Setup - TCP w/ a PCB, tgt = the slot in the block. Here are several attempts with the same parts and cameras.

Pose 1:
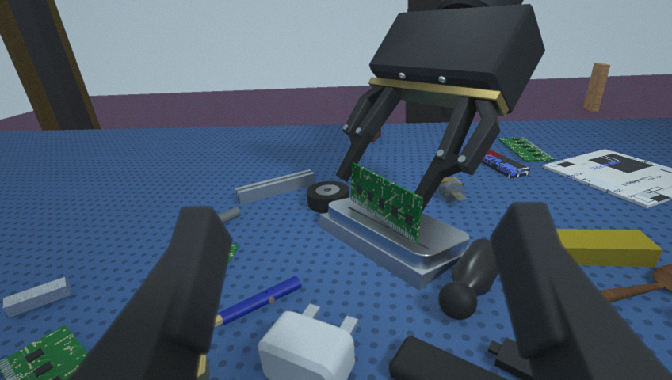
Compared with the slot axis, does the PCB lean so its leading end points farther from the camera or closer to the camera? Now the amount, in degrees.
3.2 deg farther
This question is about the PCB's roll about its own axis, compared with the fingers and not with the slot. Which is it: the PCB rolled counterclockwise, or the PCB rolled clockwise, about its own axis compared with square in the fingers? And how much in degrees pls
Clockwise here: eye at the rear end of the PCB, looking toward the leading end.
9.0 deg clockwise

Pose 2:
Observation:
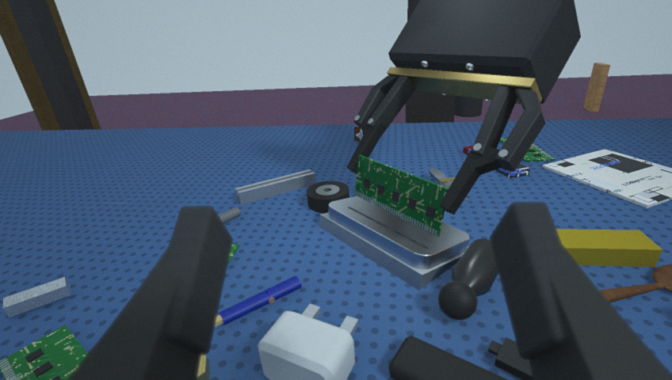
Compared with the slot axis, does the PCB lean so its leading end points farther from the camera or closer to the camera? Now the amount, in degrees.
1.5 deg farther
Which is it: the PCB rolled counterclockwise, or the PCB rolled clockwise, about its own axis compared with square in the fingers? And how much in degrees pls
0.0 deg

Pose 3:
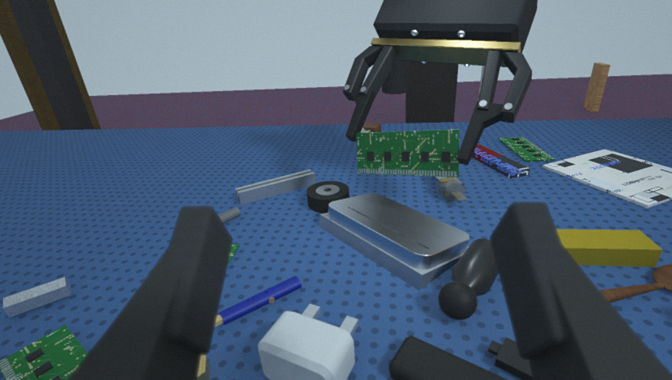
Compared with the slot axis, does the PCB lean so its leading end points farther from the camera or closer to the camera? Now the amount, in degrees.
6.9 deg closer
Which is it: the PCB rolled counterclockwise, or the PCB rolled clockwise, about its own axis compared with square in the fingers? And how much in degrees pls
0.3 deg clockwise

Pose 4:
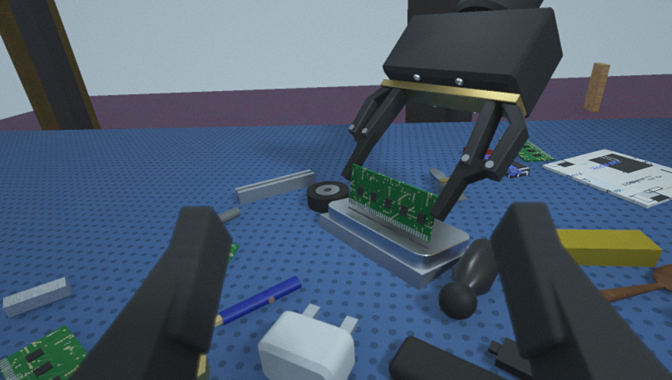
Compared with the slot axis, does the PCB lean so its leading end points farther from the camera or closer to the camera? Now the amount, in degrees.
0.0 deg
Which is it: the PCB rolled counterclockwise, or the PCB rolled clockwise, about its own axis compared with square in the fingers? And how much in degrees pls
0.0 deg

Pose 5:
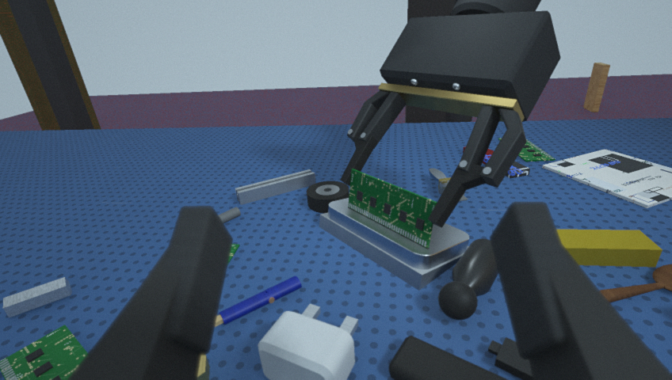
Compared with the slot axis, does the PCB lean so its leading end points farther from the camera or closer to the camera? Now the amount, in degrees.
0.0 deg
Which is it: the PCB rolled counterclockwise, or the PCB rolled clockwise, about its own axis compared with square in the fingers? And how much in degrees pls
0.0 deg
